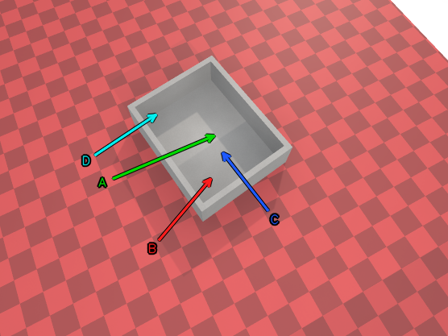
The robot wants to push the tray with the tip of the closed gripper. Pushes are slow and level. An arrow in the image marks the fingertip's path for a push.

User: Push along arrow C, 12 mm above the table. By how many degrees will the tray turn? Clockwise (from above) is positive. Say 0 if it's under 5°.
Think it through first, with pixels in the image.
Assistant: The push goes from [267, 210] to [223, 153].
In the image, it goes mostly up.
The center of mass is at [207, 136].
The push's line passes through the center of mass.
Pushing up, through the center of mass, slides it with almost no turn.
Answer: 0
